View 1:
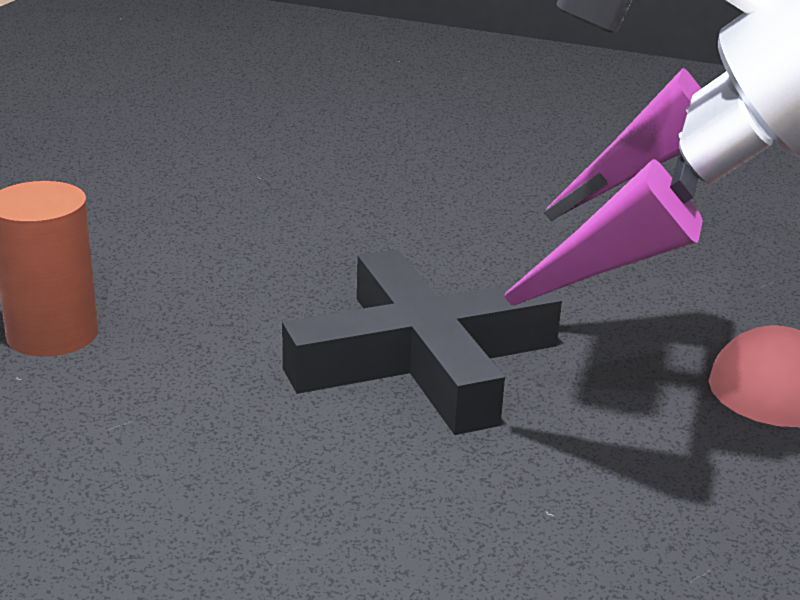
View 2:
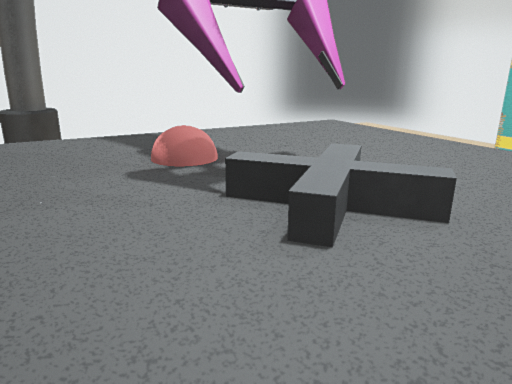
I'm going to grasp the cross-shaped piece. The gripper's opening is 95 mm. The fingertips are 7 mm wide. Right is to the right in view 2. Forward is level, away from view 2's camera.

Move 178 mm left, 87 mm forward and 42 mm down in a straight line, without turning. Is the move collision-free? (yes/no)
yes
